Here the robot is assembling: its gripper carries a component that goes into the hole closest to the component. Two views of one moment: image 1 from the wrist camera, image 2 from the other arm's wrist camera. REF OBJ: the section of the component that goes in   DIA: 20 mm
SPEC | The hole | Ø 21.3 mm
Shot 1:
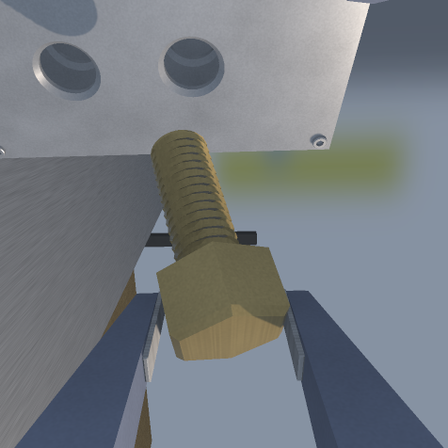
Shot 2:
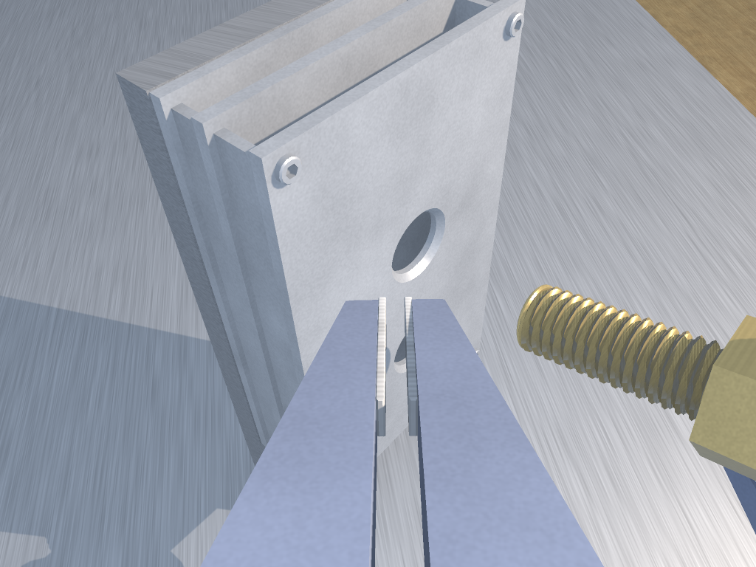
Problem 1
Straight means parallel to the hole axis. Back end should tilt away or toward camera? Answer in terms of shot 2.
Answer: away

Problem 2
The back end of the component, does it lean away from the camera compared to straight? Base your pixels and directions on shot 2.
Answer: No

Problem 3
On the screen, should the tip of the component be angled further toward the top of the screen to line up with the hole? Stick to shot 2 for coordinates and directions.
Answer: Yes

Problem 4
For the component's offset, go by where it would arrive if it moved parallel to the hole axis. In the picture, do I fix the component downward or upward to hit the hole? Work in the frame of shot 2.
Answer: Fix it upward in the picture.

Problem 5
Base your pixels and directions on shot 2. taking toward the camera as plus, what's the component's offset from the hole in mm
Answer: -4 mm

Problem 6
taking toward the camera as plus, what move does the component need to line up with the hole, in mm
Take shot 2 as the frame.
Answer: +4 mm
